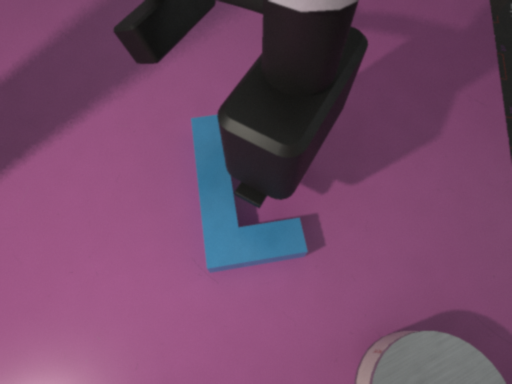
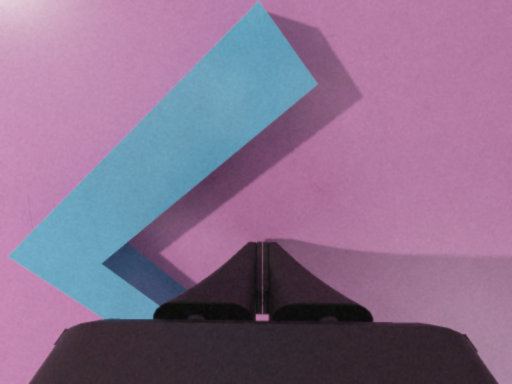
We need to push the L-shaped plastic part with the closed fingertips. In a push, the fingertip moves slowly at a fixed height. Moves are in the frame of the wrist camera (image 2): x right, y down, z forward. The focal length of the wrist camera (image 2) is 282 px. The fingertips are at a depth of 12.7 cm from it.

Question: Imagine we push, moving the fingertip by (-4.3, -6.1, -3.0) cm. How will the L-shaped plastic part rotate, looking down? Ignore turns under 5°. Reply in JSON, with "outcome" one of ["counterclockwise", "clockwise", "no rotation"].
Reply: {"outcome": "counterclockwise"}

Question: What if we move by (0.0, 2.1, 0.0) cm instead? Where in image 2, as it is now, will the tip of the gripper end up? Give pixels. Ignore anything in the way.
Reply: (262, 299)
